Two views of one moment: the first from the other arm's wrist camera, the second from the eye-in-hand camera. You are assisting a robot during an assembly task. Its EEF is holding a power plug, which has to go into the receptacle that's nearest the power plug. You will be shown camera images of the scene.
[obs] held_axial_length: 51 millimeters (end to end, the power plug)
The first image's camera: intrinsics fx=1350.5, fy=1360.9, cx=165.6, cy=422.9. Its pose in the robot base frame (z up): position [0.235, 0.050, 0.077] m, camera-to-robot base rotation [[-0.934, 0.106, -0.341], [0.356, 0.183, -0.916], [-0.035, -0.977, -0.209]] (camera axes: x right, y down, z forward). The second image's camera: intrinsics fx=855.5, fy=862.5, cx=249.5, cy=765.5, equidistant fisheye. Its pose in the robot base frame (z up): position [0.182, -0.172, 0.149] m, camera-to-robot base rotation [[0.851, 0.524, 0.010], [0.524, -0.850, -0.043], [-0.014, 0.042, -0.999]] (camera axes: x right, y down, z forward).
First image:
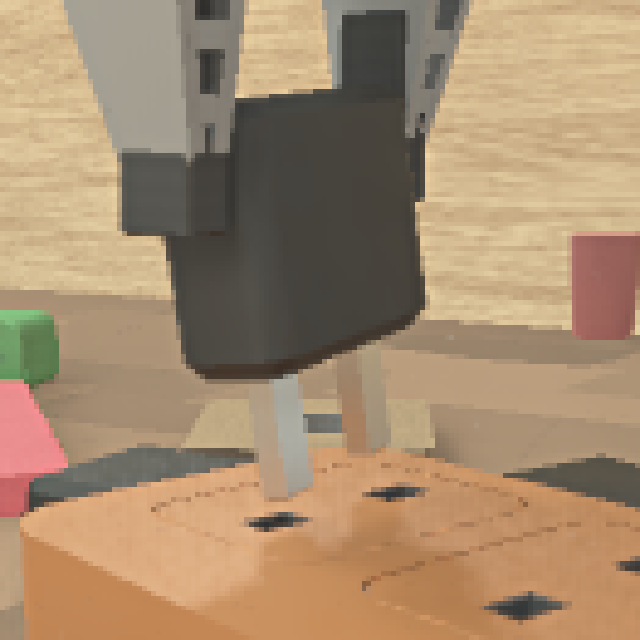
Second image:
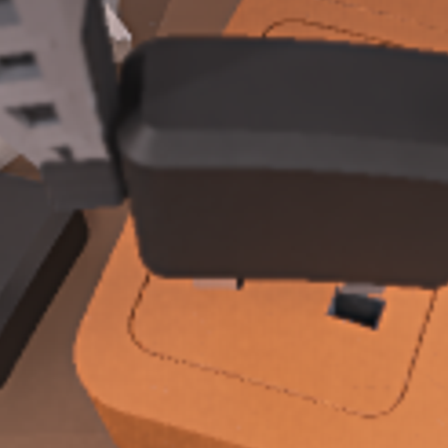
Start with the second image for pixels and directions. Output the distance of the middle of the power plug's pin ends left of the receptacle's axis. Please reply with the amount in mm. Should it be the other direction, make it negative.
0.2
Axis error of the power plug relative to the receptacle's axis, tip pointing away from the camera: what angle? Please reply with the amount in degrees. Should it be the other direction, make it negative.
6
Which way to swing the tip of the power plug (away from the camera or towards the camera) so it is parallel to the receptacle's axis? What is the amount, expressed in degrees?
6° towards
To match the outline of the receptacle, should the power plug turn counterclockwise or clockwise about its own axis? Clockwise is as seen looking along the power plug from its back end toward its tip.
Clockwise
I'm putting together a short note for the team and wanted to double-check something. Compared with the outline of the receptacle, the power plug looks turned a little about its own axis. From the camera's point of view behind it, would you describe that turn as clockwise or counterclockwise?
Counterclockwise
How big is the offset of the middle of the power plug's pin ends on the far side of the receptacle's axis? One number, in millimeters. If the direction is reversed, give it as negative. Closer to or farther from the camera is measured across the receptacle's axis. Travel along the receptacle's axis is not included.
-1.3
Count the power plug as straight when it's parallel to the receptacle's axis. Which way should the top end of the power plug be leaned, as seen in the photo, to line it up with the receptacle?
Left
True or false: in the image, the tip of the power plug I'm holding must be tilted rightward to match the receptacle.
True
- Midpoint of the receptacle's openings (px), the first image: (338, 506)
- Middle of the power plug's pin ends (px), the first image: (330, 471)
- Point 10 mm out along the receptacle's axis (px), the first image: (337, 435)
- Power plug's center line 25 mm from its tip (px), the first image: (306, 292)
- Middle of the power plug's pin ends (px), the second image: (288, 279)
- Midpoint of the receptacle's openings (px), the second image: (289, 287)
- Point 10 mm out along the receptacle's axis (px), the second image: (291, 255)
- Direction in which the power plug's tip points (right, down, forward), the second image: [-0.04, -0.15, 0.99]
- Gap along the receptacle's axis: 4.7 mm
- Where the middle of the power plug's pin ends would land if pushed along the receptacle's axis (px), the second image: (287, 294)
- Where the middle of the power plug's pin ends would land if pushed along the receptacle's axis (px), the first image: (331, 504)
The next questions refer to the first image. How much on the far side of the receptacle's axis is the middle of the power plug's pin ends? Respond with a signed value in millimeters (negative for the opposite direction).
0.9
